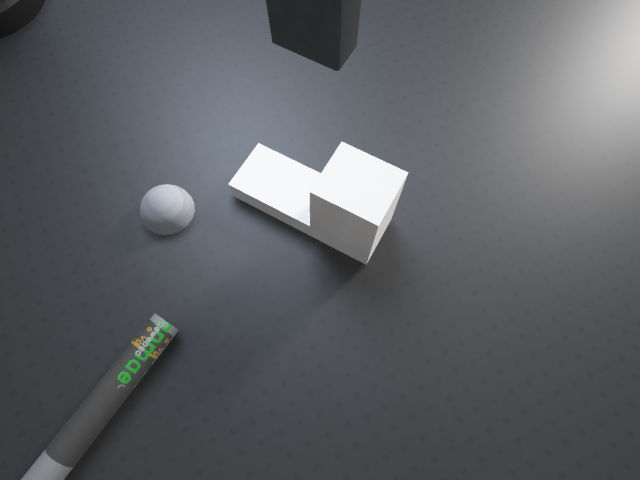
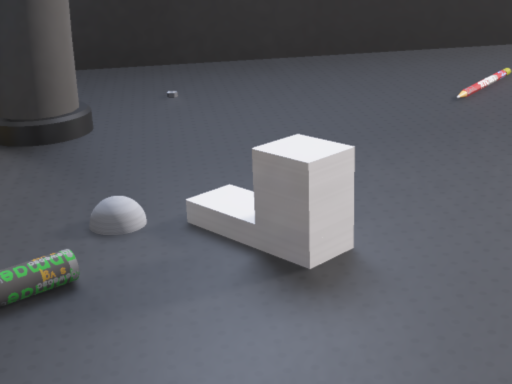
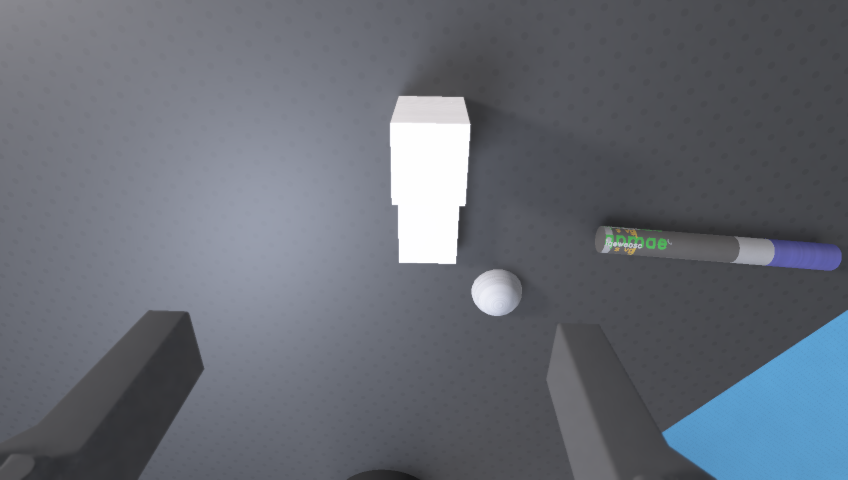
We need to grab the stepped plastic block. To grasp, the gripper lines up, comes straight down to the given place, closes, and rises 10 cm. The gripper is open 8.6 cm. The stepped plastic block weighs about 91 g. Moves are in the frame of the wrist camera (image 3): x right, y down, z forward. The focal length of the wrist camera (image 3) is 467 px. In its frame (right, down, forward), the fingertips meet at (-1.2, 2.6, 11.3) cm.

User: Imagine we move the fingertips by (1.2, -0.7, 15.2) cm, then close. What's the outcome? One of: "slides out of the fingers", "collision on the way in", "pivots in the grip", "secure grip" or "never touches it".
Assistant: never touches it
